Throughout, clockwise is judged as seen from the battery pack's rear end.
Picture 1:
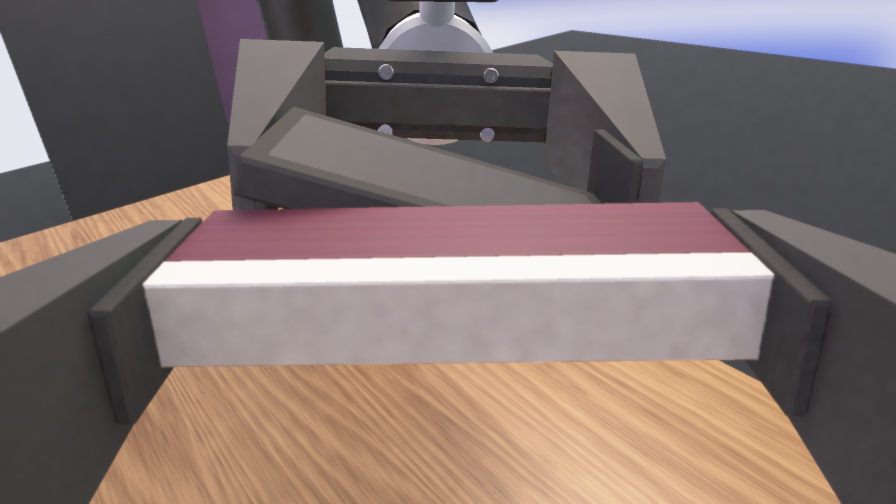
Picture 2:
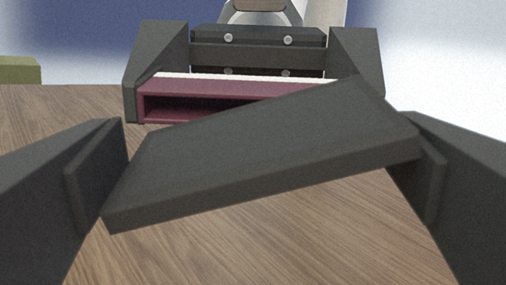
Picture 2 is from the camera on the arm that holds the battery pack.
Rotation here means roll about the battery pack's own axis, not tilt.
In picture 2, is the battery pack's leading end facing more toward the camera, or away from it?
Away

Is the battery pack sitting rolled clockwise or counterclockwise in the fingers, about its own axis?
Counterclockwise

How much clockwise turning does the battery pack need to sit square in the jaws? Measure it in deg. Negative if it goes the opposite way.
14.5
